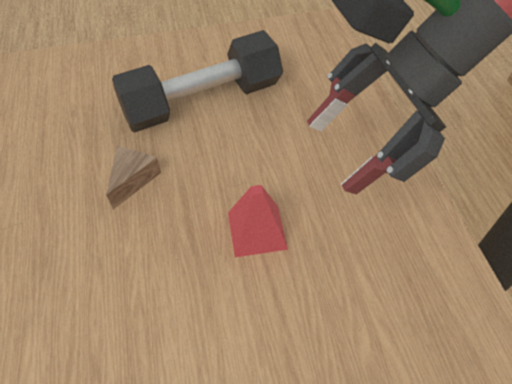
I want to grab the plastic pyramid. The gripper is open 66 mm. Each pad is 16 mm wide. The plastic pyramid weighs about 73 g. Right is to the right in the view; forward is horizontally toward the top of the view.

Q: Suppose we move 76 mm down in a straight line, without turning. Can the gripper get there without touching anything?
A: Yes.
